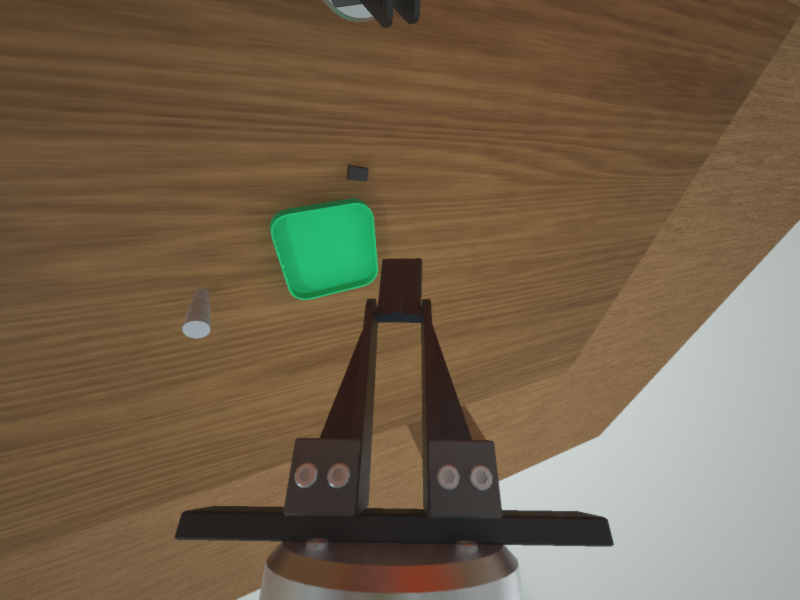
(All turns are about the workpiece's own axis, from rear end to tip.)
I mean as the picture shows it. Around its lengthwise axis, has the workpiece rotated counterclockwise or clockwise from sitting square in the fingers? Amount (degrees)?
Counterclockwise, 5.7 degrees
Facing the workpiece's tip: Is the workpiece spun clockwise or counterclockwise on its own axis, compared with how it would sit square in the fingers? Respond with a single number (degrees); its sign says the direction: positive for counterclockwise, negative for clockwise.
-5.7
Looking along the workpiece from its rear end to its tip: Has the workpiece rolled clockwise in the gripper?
No
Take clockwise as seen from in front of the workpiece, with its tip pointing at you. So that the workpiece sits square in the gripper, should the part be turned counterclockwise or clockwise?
Counterclockwise
